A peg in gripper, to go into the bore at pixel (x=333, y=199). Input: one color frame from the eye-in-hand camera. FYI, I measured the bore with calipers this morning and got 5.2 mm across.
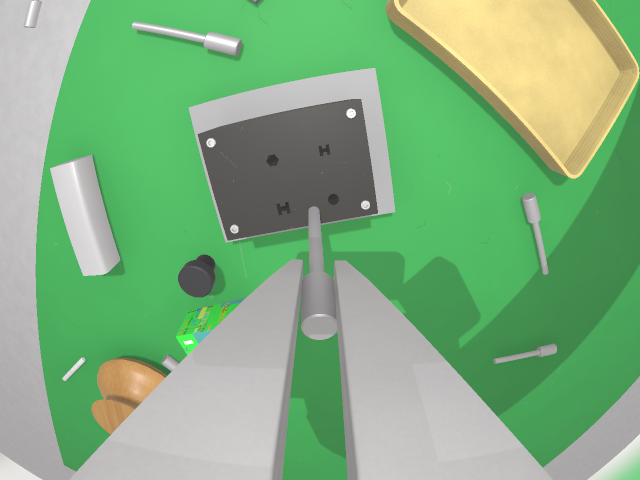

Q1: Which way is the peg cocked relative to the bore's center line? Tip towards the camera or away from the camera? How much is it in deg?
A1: 7° towards

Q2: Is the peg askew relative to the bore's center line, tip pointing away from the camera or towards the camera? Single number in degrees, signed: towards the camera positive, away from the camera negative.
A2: 7

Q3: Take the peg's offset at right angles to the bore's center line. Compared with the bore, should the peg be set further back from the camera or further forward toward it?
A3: Further forward

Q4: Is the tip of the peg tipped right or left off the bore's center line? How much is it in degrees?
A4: 1° left

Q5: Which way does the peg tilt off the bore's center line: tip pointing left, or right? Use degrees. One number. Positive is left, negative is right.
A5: 1

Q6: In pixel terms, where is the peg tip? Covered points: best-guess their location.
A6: (313, 211)

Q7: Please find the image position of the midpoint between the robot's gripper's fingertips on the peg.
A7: (318, 269)

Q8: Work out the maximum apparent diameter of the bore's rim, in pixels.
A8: 11

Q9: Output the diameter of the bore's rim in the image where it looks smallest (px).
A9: 11

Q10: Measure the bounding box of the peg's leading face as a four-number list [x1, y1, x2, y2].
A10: [308, 206, 319, 216]

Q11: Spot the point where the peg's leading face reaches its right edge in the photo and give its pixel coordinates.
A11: (319, 210)

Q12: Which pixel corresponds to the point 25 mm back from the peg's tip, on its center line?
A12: (315, 240)

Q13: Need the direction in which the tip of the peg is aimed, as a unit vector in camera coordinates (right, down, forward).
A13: [-0.05, -0.52, 0.85]

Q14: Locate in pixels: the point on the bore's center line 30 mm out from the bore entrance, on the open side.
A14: (337, 222)

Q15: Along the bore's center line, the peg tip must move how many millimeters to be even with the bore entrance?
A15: 6 mm

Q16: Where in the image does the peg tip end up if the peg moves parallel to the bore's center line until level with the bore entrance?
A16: (313, 207)
